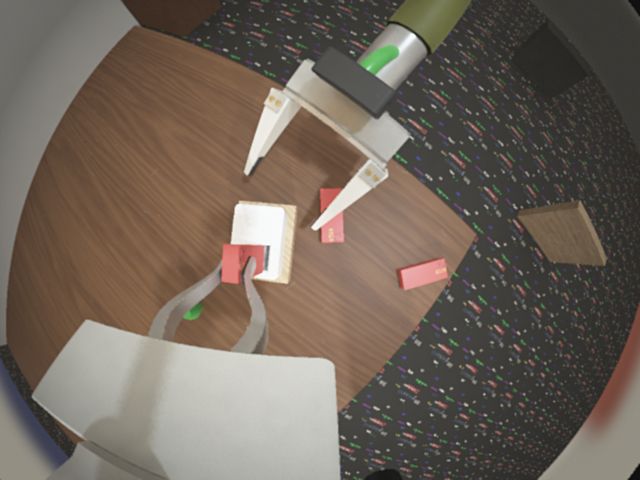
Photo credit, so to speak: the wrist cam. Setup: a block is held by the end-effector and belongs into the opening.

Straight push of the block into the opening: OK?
No. Tilt the block's rear end 4 degrees right, pivoting on its leading end. Roll it 2 degrees clockwise, as seen from its rear end. Then guide it straight in.
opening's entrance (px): x=262, y=257
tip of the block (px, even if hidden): x=257, y=258
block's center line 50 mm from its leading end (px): x=238, y=262
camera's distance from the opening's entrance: 25.4 cm
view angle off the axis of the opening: 13 degrees
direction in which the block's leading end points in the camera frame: [0.07, 0.02, 1.00]

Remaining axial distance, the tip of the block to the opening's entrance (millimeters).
Hard to tell when looking along the axis: probably 1 to 27 mm. A side view would settle it.
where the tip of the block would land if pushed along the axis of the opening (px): x=262, y=257
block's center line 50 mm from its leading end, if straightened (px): x=242, y=262
